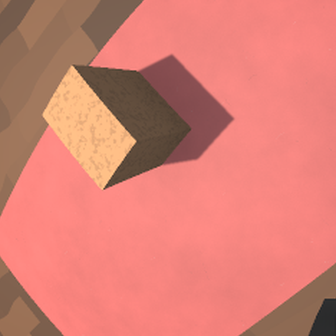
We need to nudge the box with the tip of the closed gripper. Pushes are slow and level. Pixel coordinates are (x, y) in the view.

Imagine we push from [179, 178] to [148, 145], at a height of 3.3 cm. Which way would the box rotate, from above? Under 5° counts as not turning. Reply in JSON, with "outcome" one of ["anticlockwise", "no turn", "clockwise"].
{"outcome": "no turn"}
